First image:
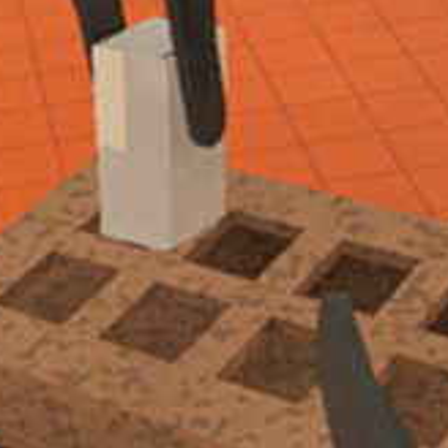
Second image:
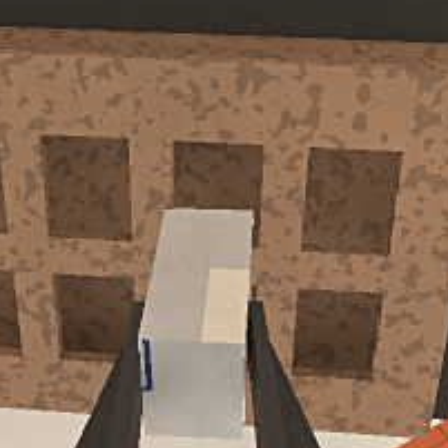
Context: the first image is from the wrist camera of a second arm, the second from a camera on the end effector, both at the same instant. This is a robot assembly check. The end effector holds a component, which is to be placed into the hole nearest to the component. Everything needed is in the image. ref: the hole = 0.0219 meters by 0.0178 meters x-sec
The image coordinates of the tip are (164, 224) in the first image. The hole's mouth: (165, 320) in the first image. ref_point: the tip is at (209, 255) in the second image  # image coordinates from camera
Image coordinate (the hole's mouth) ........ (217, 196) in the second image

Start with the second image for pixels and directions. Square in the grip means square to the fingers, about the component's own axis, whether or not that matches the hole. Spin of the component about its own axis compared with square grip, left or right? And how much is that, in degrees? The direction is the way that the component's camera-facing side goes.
Left, 1 degree

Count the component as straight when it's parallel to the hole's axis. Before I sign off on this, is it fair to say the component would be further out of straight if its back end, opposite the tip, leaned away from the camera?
Yes

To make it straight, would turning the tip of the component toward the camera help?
No

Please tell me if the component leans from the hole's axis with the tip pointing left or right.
Left

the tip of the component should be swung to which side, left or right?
right

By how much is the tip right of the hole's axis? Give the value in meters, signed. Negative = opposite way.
0.0013

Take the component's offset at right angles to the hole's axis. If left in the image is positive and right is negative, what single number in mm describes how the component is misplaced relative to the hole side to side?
-1.3 mm

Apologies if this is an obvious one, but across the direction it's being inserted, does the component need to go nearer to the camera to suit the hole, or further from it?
nearer

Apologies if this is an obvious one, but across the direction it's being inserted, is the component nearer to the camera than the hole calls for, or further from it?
further
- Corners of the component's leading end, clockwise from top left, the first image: (101, 234), (157, 198), (225, 213), (171, 252)
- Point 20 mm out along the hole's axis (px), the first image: (158, 234)
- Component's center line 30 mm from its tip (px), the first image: (160, 70)
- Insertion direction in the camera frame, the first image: [0.08, 0.79, 0.61]
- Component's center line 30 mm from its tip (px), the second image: (195, 364)
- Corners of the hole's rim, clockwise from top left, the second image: (172, 140), (264, 144), (259, 248), (173, 244)
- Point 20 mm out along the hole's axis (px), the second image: (206, 238)
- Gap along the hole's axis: 0.0203 m
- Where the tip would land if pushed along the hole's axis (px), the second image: (219, 211)
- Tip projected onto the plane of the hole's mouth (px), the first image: (171, 311)

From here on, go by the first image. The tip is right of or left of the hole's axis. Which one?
Right

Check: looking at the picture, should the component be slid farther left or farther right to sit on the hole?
Farther left
